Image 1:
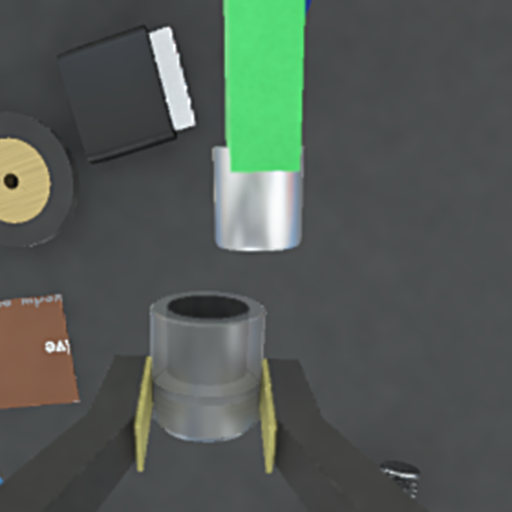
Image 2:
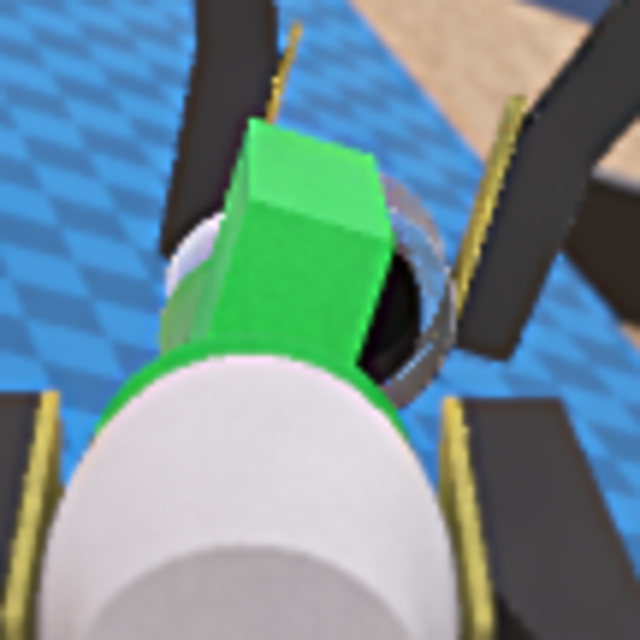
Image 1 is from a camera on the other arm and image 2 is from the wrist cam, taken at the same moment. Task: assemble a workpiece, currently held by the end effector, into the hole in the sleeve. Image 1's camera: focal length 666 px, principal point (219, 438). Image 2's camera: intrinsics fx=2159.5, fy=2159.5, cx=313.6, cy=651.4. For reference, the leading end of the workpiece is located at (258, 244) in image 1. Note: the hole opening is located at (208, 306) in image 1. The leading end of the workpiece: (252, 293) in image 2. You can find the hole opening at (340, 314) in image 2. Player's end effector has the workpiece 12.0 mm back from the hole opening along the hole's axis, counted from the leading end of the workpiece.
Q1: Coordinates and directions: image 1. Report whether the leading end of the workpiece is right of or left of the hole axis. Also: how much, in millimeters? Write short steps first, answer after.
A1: Tip at (258, 244), hole at (208, 306)
Gap along the axis ≈ 12.0 mm
Pushed straight in, it lands at (254, 310)
Its miss has a component of 46.4 px right
Scale that way ≈ 5.38 px/mm
Offset = 46.4 / 5.38 = 8.6 mm
=> 8.6 mm right

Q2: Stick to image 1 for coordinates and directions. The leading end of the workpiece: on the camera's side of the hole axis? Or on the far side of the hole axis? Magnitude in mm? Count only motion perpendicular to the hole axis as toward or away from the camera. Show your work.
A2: Tip at (258, 244), hole at (208, 306)
Gap along the axis ≈ 12.0 mm
Pushed straight in, it lands at (254, 310)
Its miss has a component of 2.3 px towards the camera
Scale that way ≈ 1.56 px/mm
Offset = 2.3 / 1.56 = 1.5 mm
=> 1.5 mm to the camera's side

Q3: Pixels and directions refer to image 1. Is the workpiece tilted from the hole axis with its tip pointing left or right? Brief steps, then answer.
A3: Tip at (258, 244)
30 mm back along its center line: (258, 47)
If it were straight, that would be at (268, 47)
The difference has a component of 9.5 px left
At about 6.39 px/mm, that's 9.5 / 6.39 = 1.5 mm
Its tail end leans asin(1.5 / 30) = 3° that way, so its tip points right
=> Right

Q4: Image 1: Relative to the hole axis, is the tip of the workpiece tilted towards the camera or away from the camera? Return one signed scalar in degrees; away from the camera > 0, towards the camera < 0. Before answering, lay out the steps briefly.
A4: If it were straight, the workpiece would be seen about 79° from end-on
It's seen about 81° from end-on
Its tail end leans 81 - 79 = 2° away from the camera, so its tip points towards the camera
=> -2
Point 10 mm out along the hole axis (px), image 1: (209, 252)
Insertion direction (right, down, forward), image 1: [-0.03, 0.89, 0.46]
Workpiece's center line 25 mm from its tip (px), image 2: (251, 374)
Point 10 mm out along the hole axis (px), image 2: (340, 337)
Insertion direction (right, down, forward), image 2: [0.01, -0.35, 0.94]
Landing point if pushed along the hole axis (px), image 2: (257, 268)

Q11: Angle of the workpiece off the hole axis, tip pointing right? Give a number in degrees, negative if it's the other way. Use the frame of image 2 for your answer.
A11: -2

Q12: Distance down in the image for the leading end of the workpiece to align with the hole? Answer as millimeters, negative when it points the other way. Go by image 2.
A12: 4.3

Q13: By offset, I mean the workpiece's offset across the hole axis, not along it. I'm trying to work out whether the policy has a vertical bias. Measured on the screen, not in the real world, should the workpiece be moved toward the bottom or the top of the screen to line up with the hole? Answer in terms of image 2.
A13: Bottom

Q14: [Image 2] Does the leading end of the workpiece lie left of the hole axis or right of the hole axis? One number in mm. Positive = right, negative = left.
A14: -7.7
